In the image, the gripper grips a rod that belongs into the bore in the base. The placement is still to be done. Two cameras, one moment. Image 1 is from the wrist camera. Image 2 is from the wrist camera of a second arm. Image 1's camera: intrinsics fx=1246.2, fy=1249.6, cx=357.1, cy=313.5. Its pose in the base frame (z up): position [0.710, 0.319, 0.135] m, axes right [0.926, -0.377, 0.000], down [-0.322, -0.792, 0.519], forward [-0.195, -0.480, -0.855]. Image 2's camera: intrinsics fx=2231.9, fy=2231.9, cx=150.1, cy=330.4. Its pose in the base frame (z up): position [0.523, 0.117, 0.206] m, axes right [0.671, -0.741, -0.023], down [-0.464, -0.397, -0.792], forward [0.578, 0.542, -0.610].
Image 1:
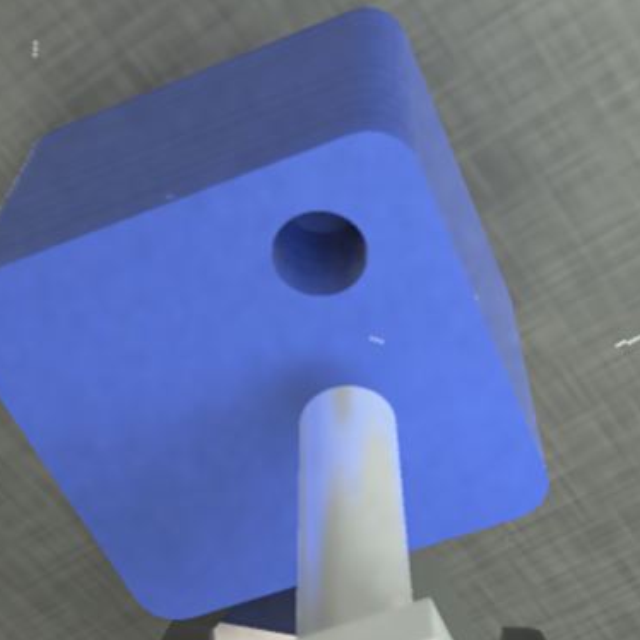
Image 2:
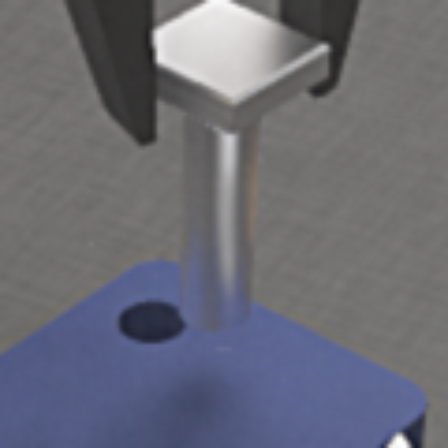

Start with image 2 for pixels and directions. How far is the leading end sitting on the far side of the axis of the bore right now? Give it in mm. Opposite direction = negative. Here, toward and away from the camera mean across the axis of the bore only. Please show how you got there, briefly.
Image 2: leading end at (214,309), bore at (152,321)
Image 1: leading end at (347,425), bore at (319,254)
Let g be the gap along the axis, d the offset away from image 2's camera, and s the offset to the right in image 2
s ≈ 7.7 mm
In image 2 it looks 1.3 mm out along the axis: 0.79 g + 0.61 d - 0.01 s = 1.3
In image 1 it looks 15.2 mm out along the axis: 0.48 g - 0.81 d + 0.33 s = 15.2
Solving: g = 9.5 mm, d = -10.0 mm
Answer: -10.0
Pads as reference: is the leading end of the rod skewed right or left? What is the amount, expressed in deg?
Left, 2 degrees
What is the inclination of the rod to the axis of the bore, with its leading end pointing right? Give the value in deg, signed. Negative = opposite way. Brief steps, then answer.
Leading end at (214,309)
30 mm back along its center line: (222,95)
If it were straight, that would be at (213,95)
The difference has a component of 9.3 px right
At about 8.95 px/mm, that's 9.3 / 8.95 = 1.0 mm
Its back end leans asin(1.0 / 30) = 2° that way, so its leading end points left
Answer: -2
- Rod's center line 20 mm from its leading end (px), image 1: (353,584)
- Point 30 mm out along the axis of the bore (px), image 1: (308,456)
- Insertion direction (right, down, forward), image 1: [0.00, -0.52, 0.85]
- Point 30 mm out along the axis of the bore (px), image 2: (146,120)
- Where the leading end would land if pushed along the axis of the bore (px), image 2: (215,370)
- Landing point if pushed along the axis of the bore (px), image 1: (348,367)
